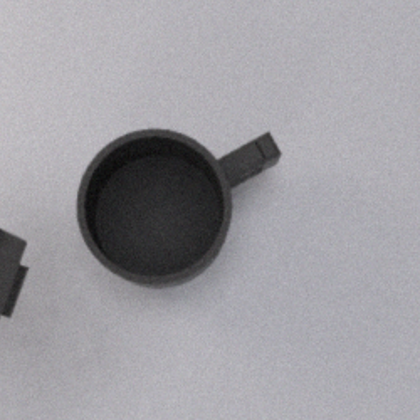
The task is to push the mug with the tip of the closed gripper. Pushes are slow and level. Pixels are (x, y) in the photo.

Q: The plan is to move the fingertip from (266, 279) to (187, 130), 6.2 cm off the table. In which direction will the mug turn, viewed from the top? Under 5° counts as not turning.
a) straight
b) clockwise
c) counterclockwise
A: c
